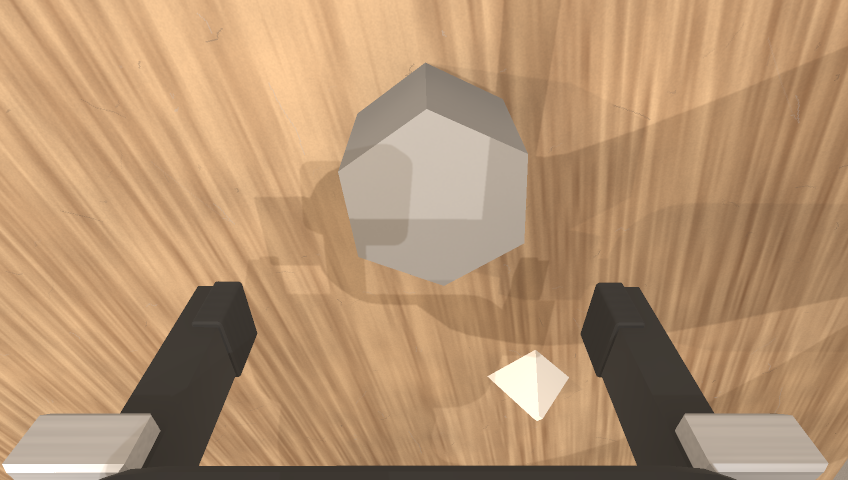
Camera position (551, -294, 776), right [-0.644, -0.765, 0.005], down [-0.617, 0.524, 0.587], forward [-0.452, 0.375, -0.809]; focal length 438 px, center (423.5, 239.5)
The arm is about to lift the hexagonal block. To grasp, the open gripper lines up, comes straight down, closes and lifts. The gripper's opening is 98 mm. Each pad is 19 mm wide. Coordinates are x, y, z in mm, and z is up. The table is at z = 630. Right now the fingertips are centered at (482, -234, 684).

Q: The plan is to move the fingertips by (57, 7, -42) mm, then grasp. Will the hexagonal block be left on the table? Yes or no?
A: Yes

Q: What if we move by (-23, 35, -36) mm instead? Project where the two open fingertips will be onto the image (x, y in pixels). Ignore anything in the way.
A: (273, 317) and (511, 317)

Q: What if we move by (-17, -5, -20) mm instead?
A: (317, 286) and (604, 287)

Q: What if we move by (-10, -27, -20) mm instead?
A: (350, 240) and (662, 241)

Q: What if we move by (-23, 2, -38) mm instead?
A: (327, 272) and (580, 273)
